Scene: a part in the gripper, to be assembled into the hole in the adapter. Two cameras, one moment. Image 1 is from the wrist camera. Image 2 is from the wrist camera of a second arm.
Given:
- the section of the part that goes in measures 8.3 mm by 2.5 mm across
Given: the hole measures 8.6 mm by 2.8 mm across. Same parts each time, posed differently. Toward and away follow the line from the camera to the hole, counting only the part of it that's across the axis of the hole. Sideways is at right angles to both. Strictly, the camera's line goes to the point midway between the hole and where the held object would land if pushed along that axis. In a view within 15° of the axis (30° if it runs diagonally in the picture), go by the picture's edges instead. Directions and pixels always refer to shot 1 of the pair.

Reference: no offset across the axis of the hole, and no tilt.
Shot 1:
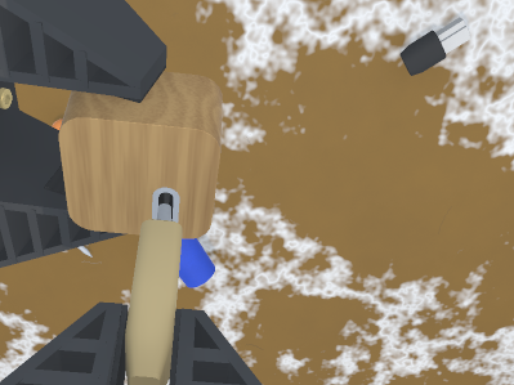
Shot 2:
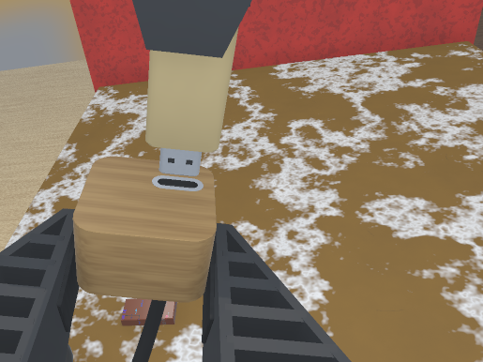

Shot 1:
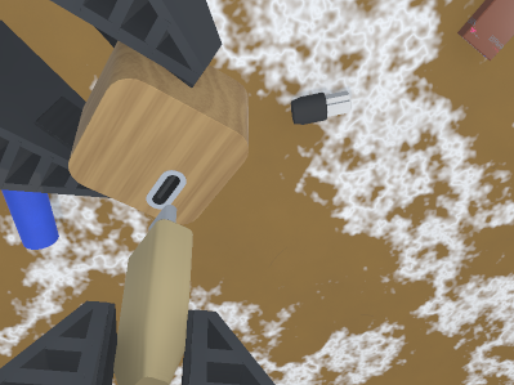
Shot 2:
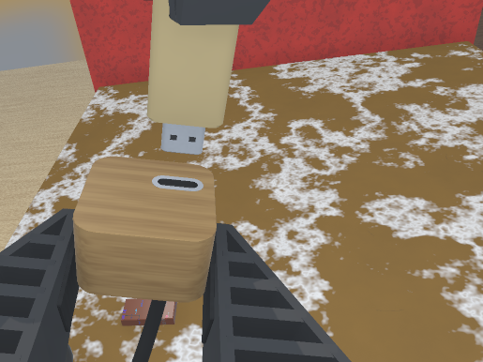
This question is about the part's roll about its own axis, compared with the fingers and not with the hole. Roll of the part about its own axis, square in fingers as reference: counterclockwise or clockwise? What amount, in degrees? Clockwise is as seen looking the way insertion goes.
Clockwise, 26°
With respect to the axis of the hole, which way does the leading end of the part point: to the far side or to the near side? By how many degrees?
0°
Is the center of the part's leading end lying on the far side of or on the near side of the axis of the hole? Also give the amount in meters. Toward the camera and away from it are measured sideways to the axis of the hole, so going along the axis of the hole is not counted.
0.000 m
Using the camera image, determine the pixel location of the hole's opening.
[166, 190]
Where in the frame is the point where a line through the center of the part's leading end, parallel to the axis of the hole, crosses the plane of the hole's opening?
[165, 190]
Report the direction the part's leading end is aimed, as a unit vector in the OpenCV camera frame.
[0.02, -0.79, 0.61]

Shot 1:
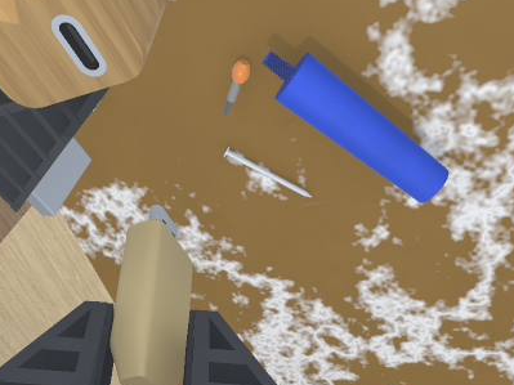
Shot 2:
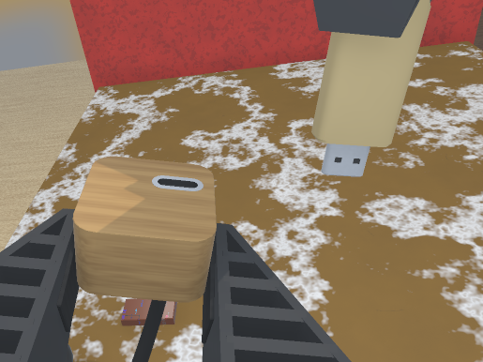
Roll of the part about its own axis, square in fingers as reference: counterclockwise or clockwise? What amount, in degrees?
Counterclockwise, 30°
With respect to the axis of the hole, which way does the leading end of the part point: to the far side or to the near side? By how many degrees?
Far side, 9°
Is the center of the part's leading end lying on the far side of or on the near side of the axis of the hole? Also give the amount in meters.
Far side, 0.024 m
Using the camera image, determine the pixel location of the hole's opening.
[79, 46]
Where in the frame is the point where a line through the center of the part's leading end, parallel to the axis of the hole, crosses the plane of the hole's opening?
[172, 191]
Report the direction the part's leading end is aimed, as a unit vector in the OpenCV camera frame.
[0.03, -0.79, 0.61]

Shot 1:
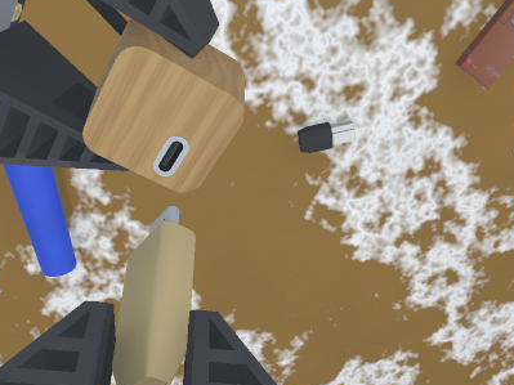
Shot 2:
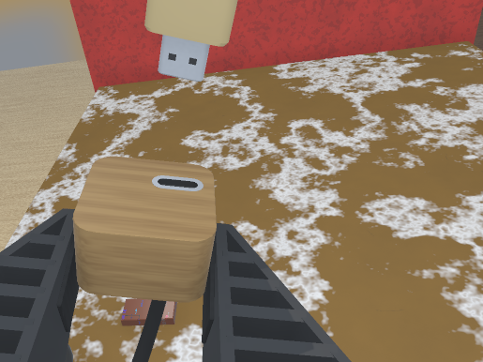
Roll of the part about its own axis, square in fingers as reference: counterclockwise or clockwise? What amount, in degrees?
Clockwise, 30°
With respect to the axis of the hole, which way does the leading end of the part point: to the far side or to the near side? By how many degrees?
Near side, 5°
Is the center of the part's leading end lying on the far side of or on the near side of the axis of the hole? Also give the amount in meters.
Near side, 0.002 m
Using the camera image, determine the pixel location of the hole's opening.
[170, 156]
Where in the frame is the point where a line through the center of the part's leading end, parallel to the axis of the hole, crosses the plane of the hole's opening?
[174, 151]
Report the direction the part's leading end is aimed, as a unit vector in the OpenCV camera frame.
[0.03, -0.79, 0.61]
